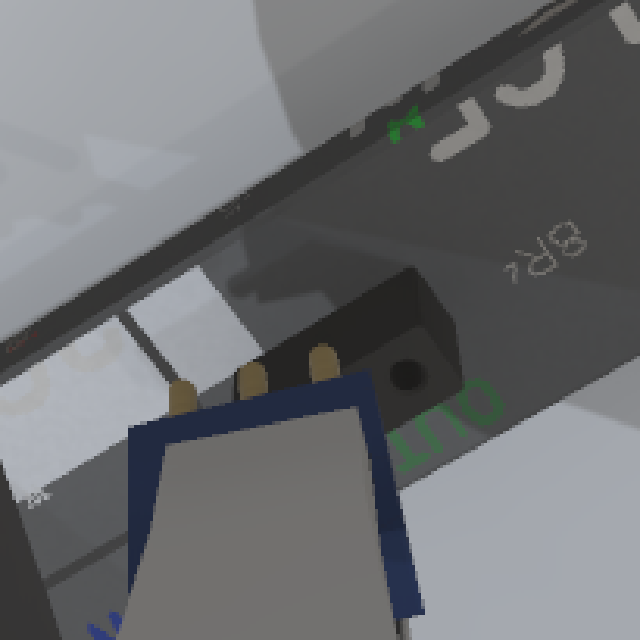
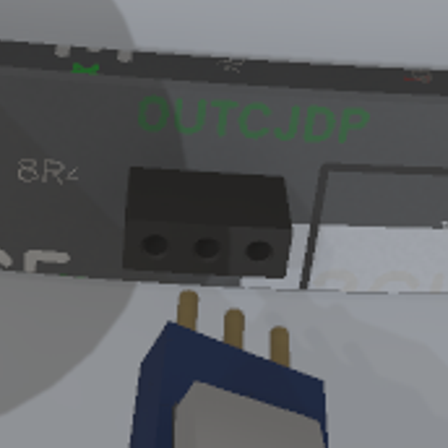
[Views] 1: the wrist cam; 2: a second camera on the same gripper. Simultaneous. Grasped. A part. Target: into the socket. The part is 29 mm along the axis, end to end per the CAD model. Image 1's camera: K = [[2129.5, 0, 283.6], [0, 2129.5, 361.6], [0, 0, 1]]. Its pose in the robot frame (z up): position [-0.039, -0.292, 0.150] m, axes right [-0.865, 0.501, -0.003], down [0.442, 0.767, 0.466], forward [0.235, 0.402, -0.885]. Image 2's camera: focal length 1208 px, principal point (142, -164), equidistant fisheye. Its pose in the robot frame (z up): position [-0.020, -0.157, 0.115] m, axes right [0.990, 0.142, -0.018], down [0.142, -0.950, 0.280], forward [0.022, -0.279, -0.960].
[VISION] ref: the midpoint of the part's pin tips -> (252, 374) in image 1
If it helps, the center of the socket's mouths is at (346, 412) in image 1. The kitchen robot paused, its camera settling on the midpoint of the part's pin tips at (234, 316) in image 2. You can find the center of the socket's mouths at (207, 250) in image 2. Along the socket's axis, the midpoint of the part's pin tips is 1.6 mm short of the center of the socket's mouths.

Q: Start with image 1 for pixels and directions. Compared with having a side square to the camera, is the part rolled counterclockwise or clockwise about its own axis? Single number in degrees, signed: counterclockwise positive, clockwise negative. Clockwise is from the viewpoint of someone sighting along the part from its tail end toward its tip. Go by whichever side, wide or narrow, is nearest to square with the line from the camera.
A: 8
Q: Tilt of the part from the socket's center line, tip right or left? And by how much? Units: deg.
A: 4 degrees left
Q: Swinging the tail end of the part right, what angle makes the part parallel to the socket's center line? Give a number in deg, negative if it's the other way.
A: -4
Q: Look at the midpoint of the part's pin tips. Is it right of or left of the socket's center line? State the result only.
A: Left
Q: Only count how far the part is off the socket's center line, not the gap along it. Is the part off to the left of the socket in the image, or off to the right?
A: It's off to the left.
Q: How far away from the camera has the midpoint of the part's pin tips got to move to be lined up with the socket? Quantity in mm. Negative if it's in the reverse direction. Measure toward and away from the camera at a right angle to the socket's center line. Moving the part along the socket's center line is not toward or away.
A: 4
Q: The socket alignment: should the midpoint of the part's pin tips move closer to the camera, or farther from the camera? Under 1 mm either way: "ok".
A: Farther
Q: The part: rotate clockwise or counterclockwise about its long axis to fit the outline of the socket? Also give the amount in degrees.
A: 21 degrees counterclockwise
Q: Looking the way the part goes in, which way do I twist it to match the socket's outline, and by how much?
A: Counterclockwise, 21°
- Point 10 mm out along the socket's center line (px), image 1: (350, 484)
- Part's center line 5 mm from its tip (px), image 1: (256, 408)
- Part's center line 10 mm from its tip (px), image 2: (232, 379)
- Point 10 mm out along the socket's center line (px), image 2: (210, 313)
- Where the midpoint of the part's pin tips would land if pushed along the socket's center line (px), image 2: (233, 306)
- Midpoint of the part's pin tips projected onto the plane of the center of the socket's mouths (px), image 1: (252, 364)
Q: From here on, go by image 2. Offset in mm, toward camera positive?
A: -7 mm
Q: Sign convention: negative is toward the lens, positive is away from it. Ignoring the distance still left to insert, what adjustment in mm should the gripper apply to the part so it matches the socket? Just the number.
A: -7
